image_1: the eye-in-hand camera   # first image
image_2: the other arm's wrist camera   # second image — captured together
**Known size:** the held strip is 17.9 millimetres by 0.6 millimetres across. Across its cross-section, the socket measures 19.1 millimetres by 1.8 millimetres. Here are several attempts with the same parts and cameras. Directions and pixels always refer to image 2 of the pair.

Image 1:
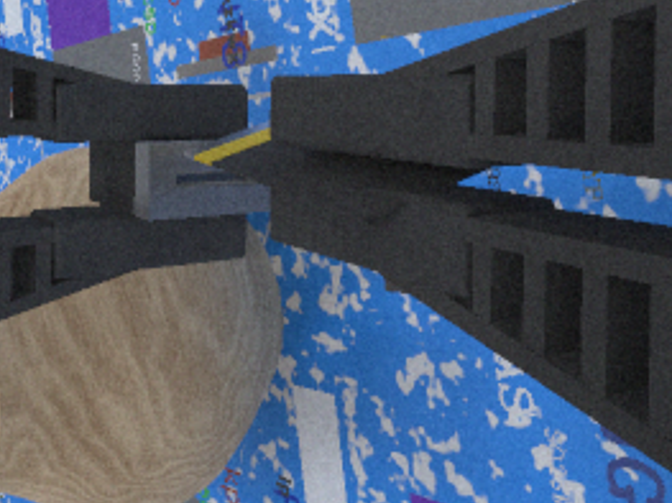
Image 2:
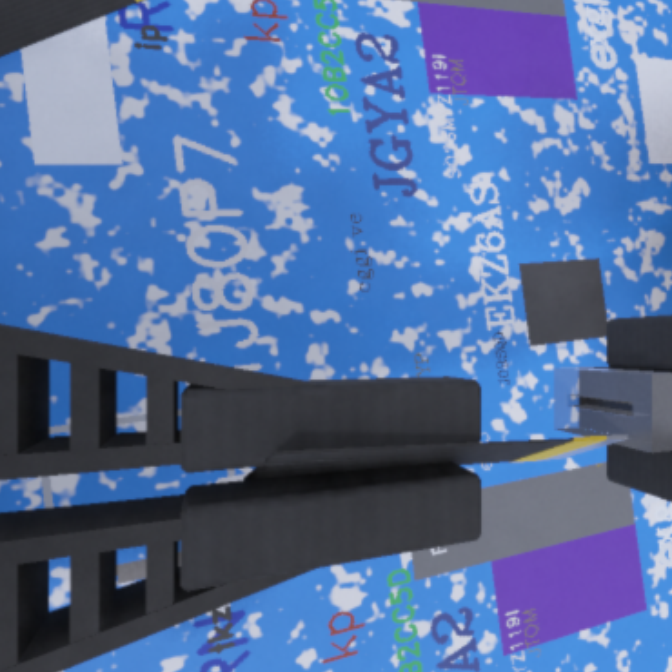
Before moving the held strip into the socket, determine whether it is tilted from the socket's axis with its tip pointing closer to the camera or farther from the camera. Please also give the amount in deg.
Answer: Farther, 6.2°
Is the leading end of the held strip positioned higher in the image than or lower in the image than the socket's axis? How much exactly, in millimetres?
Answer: Lower, 6.7 mm
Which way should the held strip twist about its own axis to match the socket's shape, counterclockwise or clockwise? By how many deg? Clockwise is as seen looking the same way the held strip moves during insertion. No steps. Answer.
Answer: Clockwise, 18.2°
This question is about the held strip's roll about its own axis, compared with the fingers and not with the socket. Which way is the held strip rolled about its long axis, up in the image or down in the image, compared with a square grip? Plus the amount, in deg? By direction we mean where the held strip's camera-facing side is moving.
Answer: Up, 17.8°

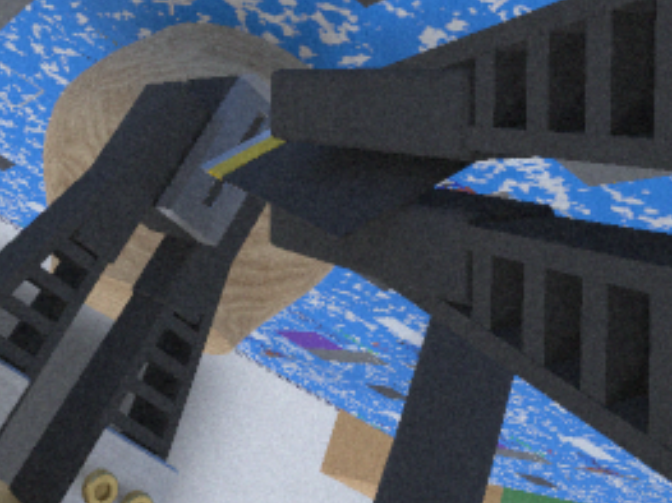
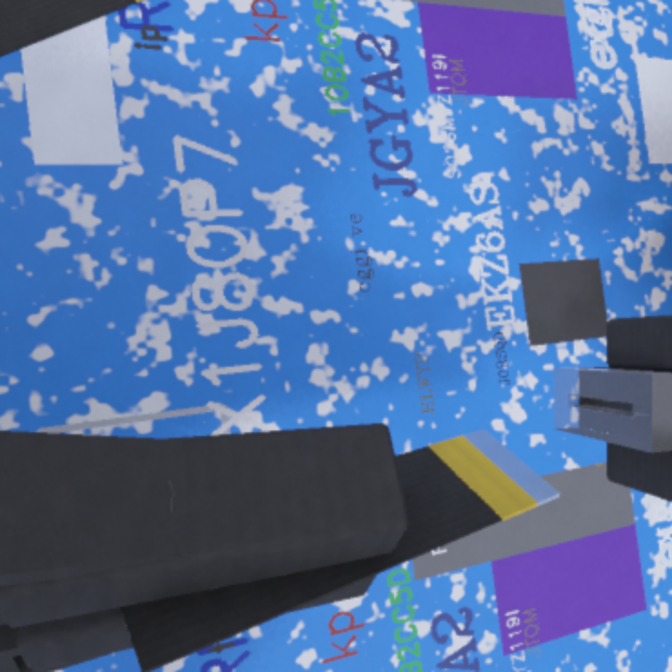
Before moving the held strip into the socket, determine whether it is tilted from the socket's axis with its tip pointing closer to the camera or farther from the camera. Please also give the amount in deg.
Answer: Farther, 11.6°
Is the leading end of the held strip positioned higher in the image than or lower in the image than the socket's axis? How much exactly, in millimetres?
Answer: Lower, 7.5 mm
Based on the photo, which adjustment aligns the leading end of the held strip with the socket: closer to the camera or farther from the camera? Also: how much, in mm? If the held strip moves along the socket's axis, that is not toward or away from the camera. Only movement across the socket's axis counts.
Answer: Farther, 0.1 mm
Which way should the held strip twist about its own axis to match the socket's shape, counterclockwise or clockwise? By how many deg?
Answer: Counterclockwise, 25.5°
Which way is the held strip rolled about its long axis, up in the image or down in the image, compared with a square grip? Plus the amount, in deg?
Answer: Up, 26.6°

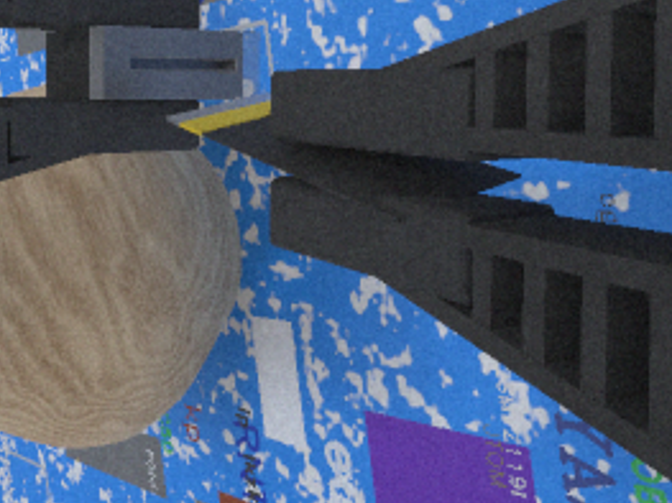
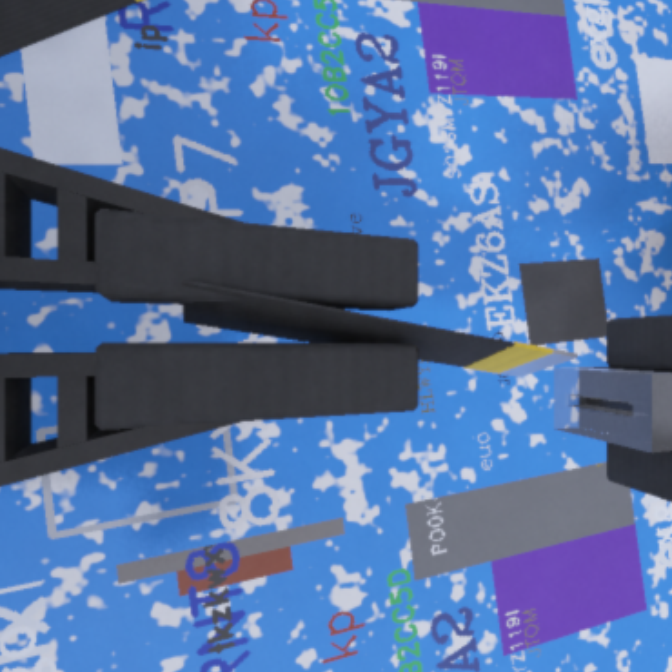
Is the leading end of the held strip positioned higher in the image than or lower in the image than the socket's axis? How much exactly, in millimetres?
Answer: Higher, 6.4 mm
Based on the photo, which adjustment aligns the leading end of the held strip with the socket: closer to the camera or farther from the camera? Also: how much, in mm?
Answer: Closer, 0.2 mm
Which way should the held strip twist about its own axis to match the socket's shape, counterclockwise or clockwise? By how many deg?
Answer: Clockwise, 11.6°
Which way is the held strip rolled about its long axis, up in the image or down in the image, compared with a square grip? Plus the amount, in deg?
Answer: Up, 11.6°
